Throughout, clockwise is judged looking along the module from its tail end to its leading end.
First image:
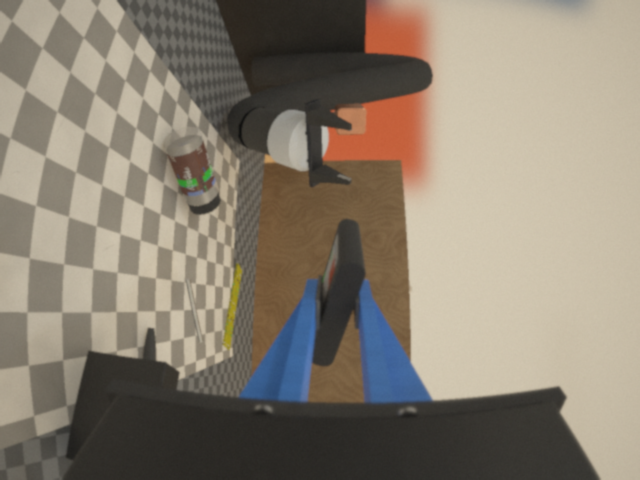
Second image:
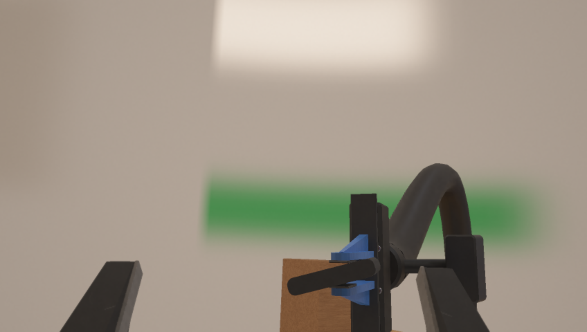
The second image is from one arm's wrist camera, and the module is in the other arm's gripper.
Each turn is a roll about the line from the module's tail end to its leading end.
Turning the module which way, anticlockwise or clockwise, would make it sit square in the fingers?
Anticlockwise
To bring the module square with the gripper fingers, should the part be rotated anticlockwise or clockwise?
Anticlockwise
